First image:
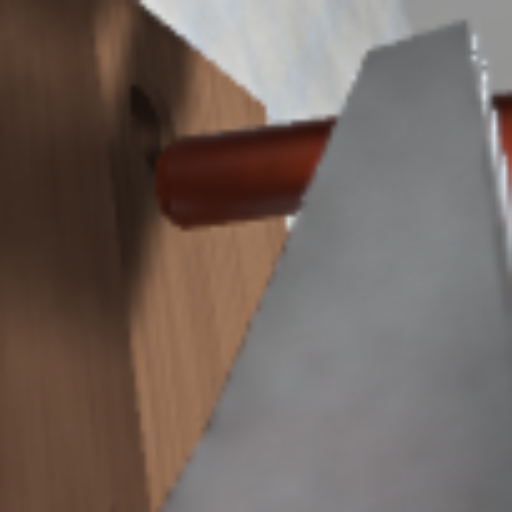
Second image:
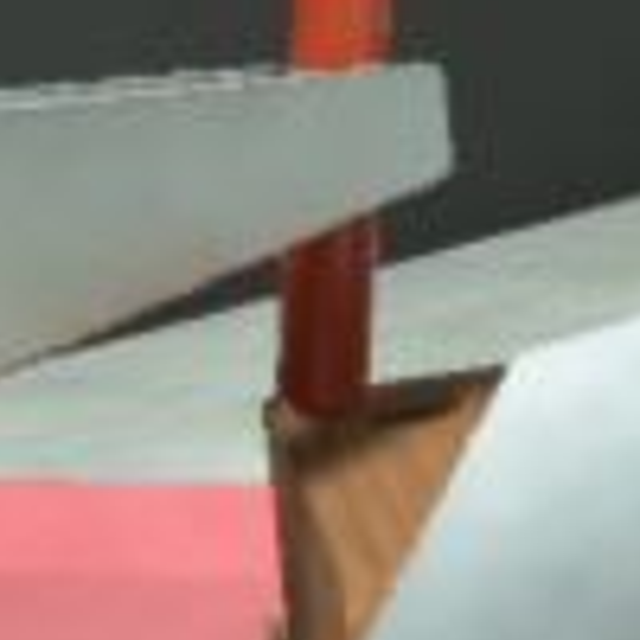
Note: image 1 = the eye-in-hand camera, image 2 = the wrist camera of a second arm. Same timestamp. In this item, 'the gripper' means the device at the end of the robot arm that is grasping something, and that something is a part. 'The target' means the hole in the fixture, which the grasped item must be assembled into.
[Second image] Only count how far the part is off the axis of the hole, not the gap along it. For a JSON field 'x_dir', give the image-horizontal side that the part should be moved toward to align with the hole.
right
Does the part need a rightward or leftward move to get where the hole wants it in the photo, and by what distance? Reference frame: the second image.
Rightward, 7 mm
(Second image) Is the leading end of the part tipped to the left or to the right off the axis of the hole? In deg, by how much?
left, 9 deg
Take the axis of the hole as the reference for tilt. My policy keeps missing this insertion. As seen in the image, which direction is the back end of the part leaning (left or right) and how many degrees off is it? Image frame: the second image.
Right, 9 degrees
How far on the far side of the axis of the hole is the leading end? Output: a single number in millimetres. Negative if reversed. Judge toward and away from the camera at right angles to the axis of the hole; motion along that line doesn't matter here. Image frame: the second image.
-10
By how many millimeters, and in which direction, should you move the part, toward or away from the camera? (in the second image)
10 mm away from the camera
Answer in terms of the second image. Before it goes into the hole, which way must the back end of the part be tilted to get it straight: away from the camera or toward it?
The back end must be tilted 6° away from the camera.
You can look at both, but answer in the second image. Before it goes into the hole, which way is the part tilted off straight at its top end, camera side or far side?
Camera side
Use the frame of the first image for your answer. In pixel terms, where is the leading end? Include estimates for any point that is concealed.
[162, 186]
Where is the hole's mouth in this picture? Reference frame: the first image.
[154, 126]
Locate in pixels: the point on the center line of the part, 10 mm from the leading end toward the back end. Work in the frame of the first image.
[278, 170]
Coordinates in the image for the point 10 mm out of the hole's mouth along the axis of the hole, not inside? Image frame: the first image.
[254, 95]
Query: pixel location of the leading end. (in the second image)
[321, 411]
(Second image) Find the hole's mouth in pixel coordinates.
[404, 411]
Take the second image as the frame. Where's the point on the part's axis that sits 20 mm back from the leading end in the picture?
[332, 182]
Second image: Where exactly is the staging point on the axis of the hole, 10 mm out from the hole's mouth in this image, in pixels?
[392, 301]
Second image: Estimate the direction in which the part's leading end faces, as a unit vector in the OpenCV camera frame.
[-0.08, 0.98, 0.20]
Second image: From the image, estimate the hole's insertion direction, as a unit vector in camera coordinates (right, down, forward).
[0.09, 0.99, 0.13]
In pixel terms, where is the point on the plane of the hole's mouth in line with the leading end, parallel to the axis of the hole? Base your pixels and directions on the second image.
[325, 446]
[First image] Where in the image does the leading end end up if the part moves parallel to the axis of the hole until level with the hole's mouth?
[129, 196]
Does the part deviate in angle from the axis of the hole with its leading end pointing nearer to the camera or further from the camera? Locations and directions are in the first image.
nearer
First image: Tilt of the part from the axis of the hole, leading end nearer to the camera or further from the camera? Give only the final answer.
nearer
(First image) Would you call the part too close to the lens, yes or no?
Yes
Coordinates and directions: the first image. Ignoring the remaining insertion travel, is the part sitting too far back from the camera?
No.
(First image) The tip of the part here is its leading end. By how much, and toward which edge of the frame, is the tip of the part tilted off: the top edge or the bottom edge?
9° toward the top edge
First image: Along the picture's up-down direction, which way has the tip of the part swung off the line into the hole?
Upward
